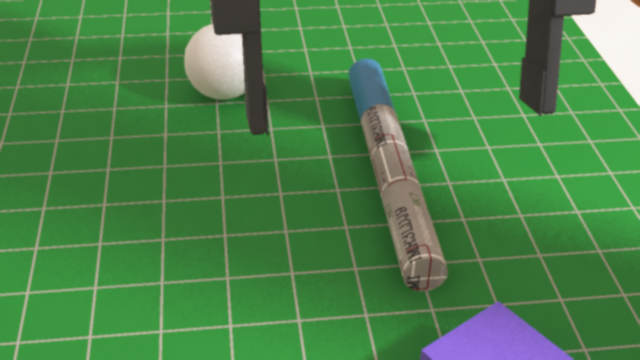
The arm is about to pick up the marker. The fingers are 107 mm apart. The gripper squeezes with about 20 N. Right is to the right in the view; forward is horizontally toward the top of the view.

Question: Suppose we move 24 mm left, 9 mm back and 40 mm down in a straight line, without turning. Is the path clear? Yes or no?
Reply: No
